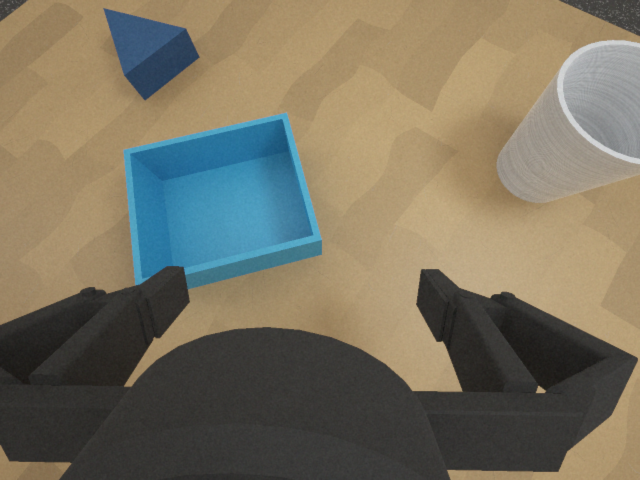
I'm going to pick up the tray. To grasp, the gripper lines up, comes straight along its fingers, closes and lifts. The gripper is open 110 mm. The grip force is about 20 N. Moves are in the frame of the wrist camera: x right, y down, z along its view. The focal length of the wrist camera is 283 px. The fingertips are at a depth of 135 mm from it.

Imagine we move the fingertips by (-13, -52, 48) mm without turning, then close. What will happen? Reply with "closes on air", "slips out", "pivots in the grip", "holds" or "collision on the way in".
holds

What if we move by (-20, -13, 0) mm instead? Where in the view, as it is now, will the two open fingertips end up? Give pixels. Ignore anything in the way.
(145, 257) and (375, 260)

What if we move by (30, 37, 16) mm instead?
(257, 349) and (464, 352)
